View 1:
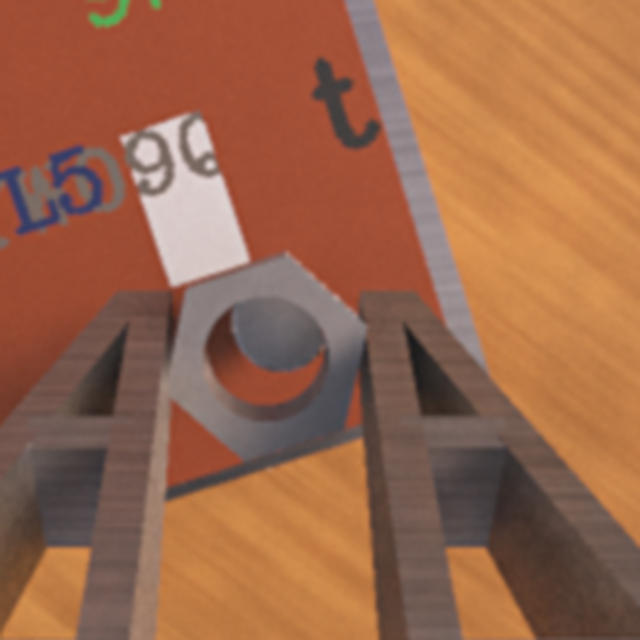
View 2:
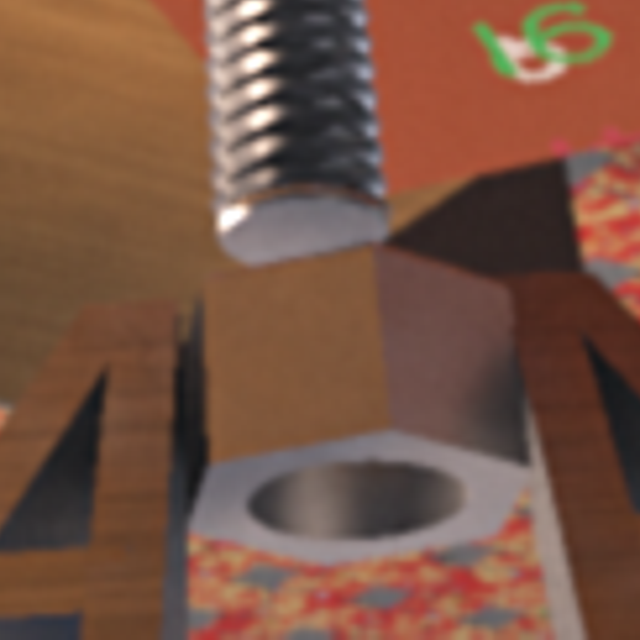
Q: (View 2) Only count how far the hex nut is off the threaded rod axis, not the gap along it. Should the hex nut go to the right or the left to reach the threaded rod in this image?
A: The left

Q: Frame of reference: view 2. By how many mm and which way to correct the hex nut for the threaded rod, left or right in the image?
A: 1.3 mm left

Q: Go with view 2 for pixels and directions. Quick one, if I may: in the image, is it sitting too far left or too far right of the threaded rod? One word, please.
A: right

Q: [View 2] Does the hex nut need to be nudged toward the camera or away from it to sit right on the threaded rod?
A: Away from it

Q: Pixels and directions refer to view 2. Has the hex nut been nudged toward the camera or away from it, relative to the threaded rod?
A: Toward it
